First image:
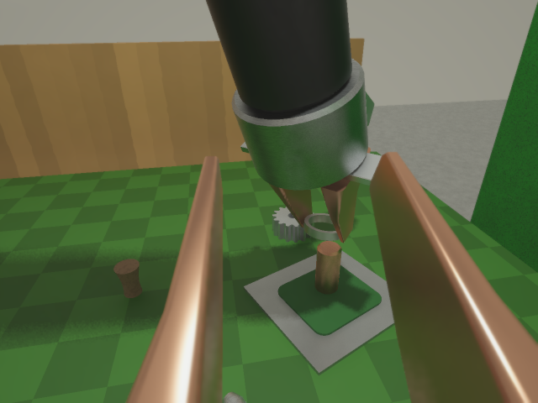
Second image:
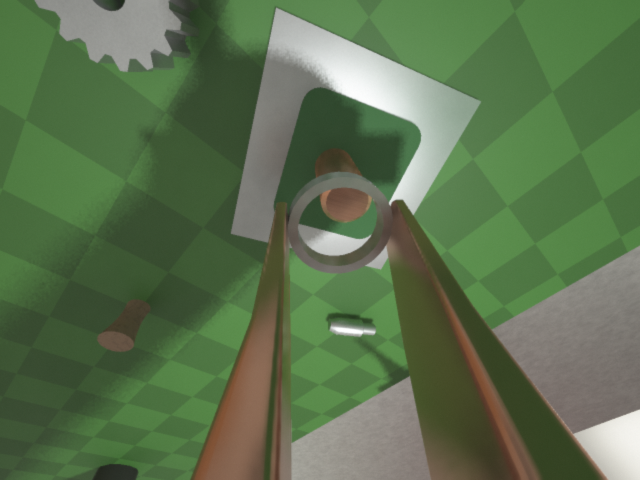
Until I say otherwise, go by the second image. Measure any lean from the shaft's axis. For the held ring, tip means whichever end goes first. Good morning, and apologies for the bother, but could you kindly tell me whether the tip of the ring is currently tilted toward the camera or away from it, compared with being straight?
Away
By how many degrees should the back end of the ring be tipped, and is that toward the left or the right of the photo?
4°, toward the left.
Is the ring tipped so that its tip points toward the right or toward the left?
Its tip points toward the left.
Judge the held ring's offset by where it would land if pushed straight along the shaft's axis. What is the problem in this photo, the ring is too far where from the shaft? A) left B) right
A
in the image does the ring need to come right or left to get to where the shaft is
right
